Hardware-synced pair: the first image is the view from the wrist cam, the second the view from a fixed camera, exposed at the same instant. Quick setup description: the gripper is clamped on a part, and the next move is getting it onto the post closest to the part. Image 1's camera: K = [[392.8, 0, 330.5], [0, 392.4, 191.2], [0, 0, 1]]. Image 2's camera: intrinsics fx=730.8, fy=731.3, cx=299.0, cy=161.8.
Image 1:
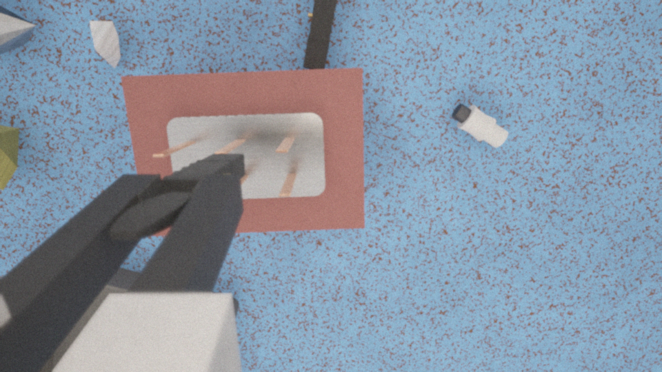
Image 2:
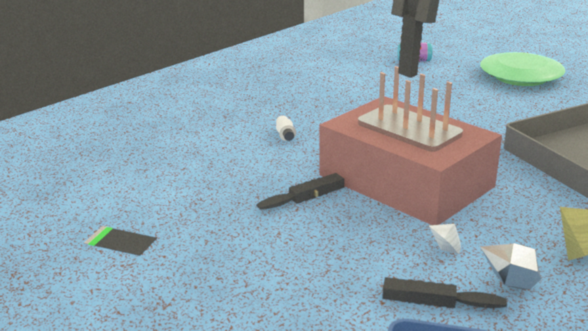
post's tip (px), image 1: [220, 153]
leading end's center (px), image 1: [229, 164]
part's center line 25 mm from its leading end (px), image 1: [210, 177]
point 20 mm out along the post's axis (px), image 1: [207, 162]
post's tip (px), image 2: [408, 80]
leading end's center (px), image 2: [407, 74]
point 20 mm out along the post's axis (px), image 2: [409, 58]
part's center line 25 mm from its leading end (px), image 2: [410, 46]
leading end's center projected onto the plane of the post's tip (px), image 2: [407, 77]
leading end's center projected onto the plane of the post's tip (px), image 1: [230, 163]
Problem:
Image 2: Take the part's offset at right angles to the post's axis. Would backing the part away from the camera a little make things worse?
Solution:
Yes
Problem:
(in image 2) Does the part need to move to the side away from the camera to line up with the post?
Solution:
No
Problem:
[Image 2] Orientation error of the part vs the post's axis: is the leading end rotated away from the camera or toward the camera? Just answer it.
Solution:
away
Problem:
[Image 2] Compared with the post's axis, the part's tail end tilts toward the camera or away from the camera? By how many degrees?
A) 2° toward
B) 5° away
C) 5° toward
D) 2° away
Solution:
A
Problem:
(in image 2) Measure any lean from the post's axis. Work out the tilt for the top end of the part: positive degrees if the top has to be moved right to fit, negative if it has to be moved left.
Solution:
-2°
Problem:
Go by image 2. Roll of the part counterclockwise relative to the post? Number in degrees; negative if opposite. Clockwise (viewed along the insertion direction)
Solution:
-2
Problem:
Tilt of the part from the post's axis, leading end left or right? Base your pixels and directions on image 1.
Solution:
right
